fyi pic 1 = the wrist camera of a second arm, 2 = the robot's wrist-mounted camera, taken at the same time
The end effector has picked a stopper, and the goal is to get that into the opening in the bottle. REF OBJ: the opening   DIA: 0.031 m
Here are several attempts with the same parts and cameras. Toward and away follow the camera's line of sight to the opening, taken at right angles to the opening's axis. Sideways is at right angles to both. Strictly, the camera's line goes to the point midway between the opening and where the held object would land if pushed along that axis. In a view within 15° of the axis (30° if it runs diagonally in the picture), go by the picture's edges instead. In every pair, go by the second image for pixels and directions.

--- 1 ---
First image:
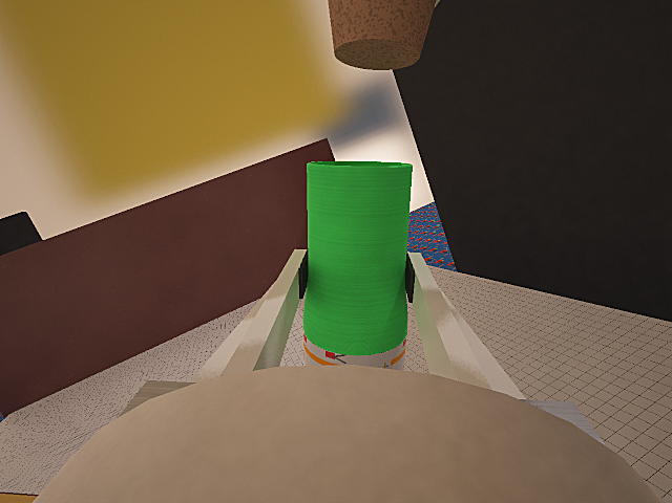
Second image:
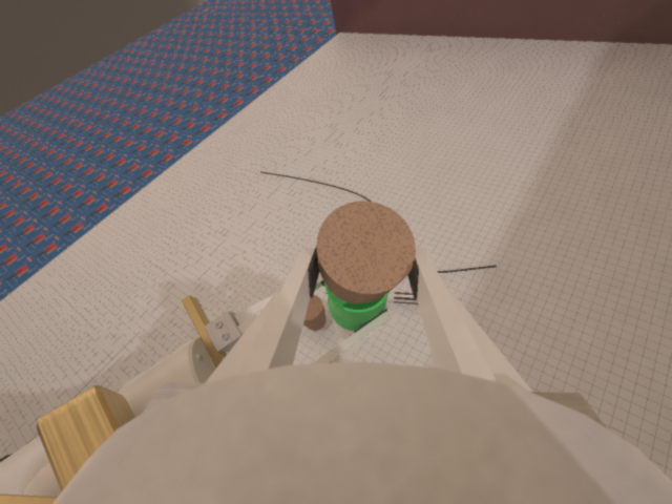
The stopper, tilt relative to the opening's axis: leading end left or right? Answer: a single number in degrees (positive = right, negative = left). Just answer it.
-7

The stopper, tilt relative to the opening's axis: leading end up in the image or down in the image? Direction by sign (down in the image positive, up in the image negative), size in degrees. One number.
1

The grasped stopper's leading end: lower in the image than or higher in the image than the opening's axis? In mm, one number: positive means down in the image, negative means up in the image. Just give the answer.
6.1

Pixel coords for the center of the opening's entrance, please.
[357, 279]

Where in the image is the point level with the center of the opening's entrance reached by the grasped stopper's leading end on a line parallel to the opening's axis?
[354, 291]

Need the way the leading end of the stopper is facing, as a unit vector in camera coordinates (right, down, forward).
[-0.07, 0.35, 0.93]

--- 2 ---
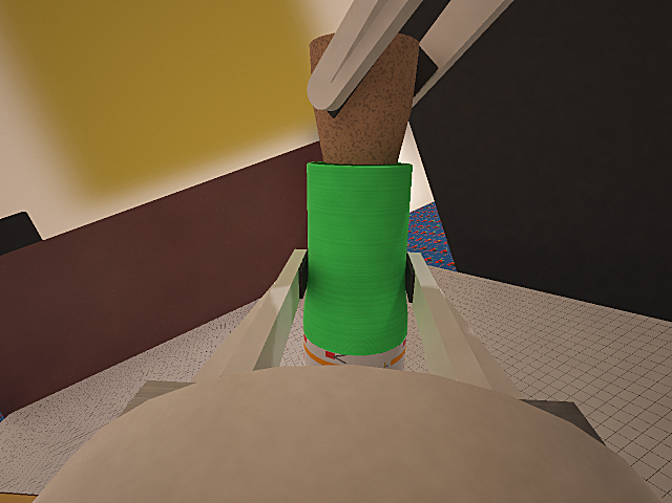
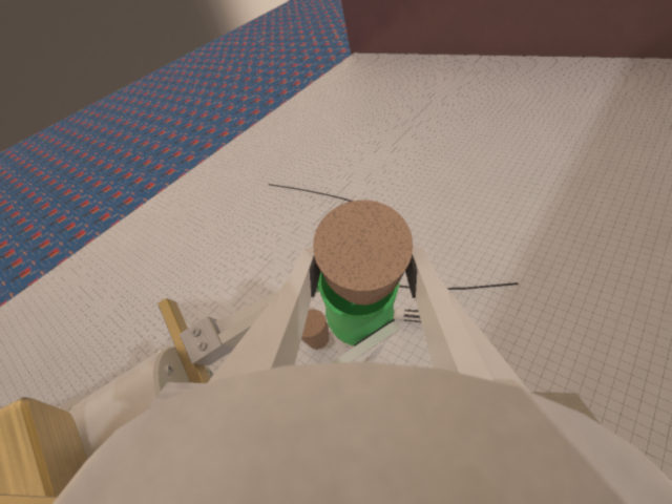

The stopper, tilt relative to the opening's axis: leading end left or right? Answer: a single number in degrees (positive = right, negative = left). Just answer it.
0

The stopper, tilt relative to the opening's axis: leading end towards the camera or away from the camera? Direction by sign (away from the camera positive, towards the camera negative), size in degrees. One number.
0

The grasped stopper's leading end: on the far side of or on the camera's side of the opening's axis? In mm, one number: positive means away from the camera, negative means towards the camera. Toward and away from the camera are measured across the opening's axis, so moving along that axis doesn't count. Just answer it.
0.9

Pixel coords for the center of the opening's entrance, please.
[358, 278]

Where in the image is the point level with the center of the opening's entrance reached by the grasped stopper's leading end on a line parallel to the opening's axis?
[363, 276]

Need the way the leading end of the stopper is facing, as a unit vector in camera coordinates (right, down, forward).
[0.08, 0.39, 0.92]

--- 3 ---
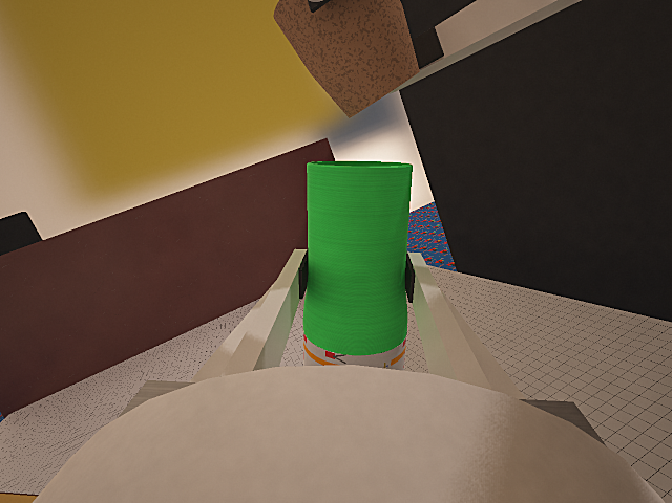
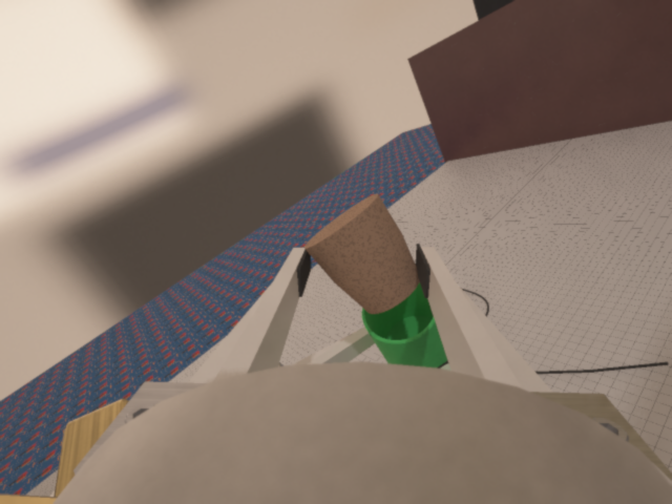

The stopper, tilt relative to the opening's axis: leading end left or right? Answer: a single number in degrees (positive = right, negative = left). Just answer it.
10

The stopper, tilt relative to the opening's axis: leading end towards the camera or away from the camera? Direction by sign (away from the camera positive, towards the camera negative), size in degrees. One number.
-31

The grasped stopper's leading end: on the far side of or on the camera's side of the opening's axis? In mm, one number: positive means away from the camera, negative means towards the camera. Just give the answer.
-6.7

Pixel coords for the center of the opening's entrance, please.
[398, 307]

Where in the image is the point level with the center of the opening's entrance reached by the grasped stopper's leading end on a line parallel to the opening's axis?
[405, 319]

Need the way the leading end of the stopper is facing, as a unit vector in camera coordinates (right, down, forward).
[0.59, 0.79, 0.18]

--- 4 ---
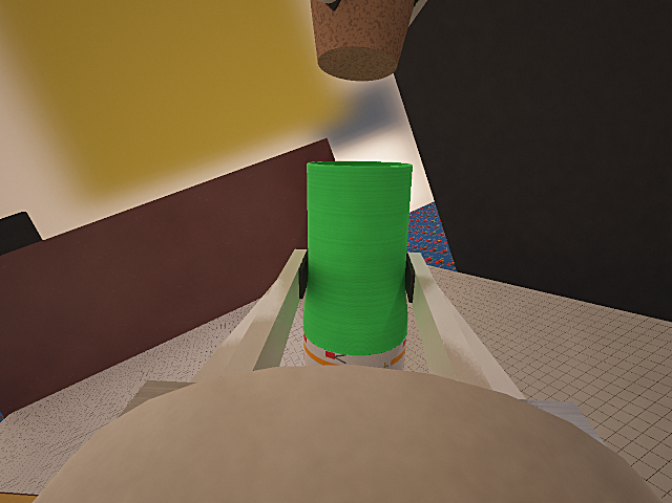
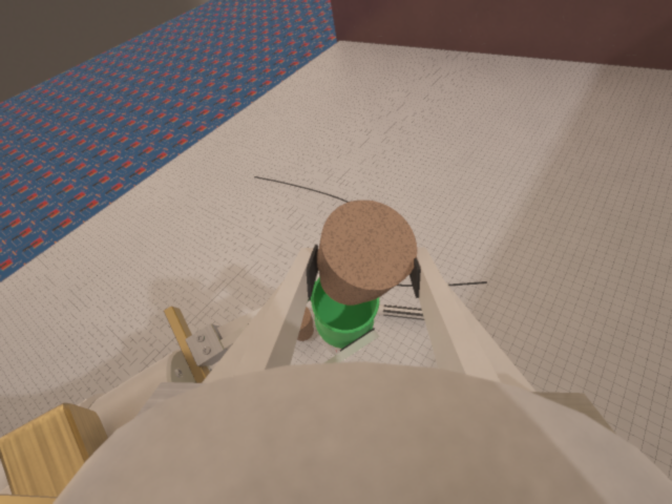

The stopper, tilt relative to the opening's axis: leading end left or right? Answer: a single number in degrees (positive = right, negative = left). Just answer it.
-11

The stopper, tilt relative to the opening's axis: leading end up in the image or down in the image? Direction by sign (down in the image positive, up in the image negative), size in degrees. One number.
4

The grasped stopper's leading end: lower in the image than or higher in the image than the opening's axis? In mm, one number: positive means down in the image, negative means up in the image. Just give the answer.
-2.4

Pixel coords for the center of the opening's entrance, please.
[345, 298]

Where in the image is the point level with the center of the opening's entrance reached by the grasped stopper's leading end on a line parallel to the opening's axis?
[347, 293]

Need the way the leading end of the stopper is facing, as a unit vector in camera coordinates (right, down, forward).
[-0.18, 0.40, 0.90]

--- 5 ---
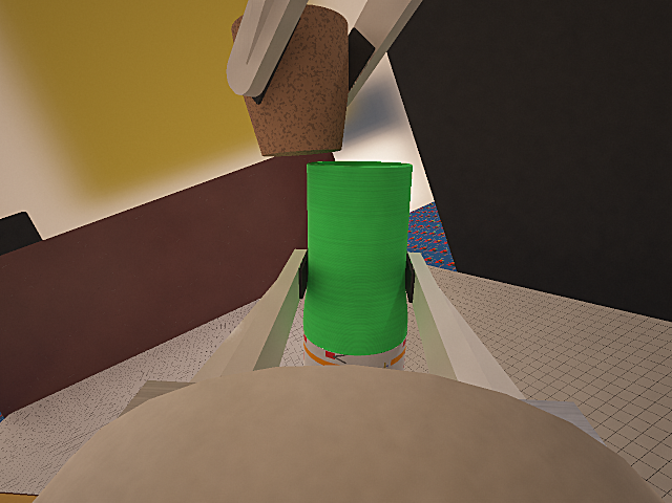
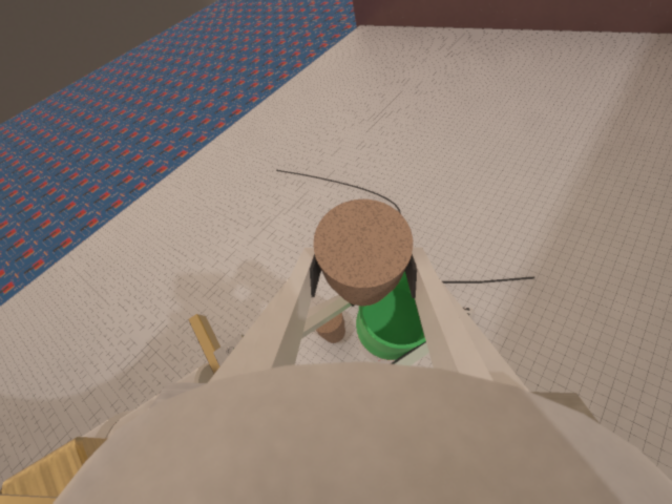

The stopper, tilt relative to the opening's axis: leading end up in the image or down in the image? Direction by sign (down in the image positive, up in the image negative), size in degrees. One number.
6

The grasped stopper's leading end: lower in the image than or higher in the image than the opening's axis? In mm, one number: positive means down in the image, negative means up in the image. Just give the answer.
-11.2

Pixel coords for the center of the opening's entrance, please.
[399, 305]

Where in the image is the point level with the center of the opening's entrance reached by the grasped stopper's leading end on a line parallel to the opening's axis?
[362, 279]

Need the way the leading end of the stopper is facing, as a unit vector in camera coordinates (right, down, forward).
[0.07, 0.43, 0.90]

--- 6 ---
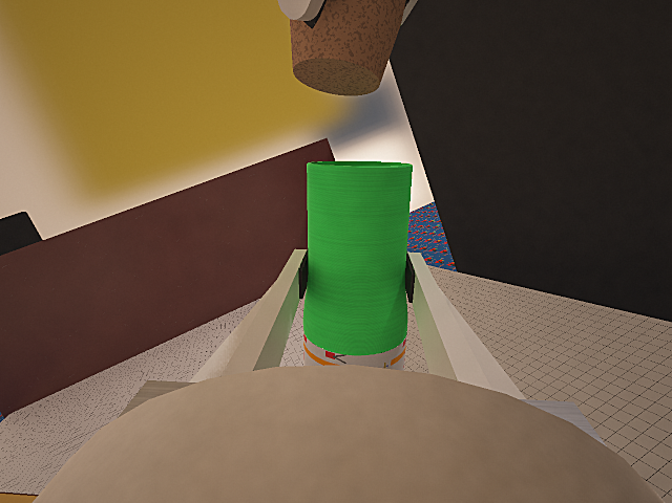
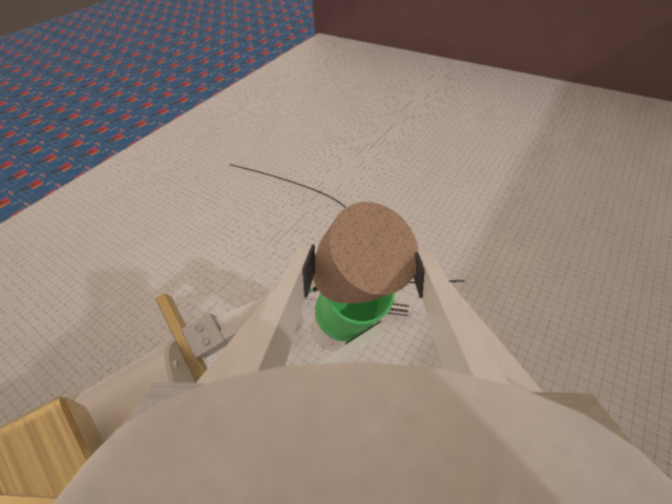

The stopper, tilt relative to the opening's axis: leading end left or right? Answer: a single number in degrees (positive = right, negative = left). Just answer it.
-12

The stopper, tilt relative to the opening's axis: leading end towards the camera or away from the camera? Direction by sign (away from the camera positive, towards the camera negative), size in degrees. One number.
-8

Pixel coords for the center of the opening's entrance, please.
[360, 288]

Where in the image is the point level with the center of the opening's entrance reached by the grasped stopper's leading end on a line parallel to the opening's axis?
[334, 287]

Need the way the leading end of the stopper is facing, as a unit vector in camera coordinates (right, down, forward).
[-0.34, 0.33, 0.88]
